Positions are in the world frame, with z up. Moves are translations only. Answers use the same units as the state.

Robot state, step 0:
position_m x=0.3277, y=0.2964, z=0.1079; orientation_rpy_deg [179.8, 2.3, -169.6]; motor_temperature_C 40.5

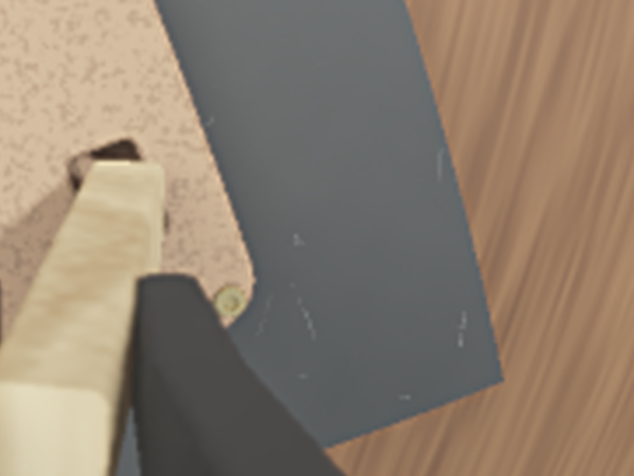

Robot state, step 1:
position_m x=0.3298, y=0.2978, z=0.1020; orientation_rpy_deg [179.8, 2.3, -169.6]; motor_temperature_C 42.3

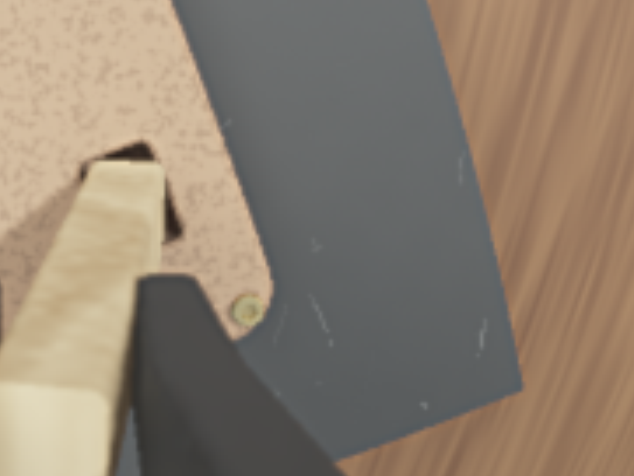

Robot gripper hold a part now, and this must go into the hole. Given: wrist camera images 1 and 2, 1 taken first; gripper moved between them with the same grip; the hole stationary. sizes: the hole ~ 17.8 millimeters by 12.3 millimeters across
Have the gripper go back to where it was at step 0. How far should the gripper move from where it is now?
x=-0.0021, y=-0.0014, z=0.0059
